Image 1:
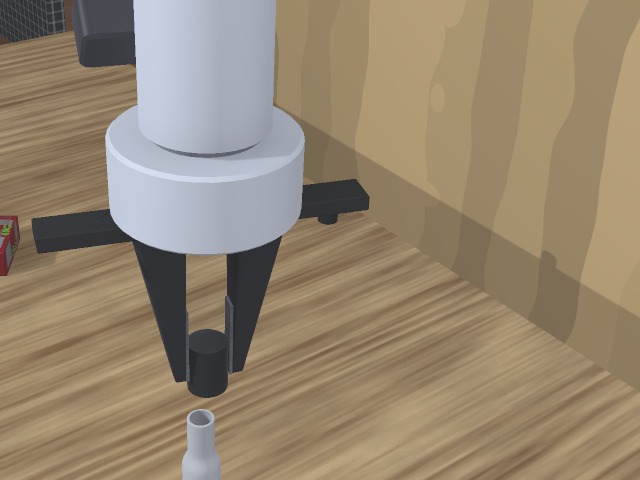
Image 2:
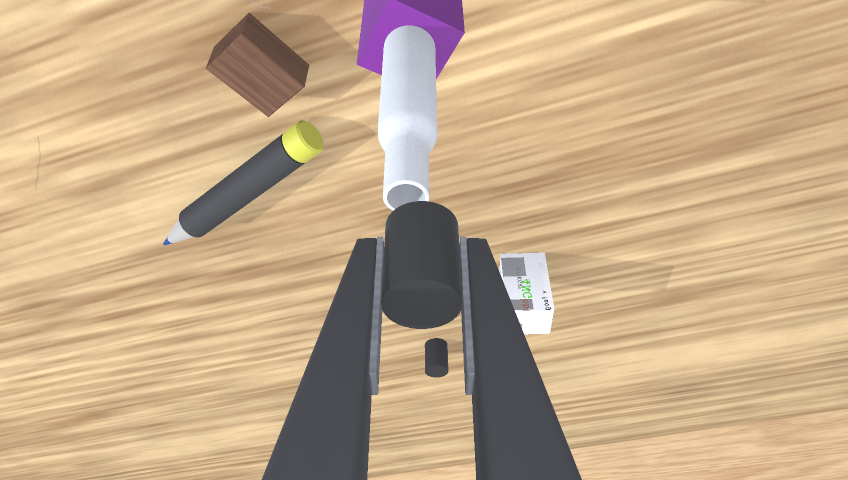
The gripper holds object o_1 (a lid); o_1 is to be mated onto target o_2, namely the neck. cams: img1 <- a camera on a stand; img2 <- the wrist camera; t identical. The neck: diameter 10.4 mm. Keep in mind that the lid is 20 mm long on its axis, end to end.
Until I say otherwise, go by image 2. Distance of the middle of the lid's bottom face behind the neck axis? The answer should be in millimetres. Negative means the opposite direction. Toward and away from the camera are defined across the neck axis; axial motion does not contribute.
-3.5

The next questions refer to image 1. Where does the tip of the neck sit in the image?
[200, 417]

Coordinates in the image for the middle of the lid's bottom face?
[207, 385]

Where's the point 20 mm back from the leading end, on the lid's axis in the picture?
[206, 341]

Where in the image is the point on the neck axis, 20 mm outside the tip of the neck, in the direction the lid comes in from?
[200, 376]

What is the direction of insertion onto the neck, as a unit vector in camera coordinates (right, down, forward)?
[-0.05, 0.85, 0.52]

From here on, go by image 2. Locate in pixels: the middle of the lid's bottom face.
[421, 226]

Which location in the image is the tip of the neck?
[406, 198]

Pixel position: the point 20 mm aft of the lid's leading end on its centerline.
[421, 303]

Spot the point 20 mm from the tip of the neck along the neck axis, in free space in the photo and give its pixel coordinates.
[404, 267]

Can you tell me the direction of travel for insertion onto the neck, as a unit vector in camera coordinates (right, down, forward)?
[0.00, -0.74, 0.67]

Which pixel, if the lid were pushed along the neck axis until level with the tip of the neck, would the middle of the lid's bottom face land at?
[421, 186]

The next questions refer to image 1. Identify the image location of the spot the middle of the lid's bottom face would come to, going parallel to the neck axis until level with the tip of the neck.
[207, 410]
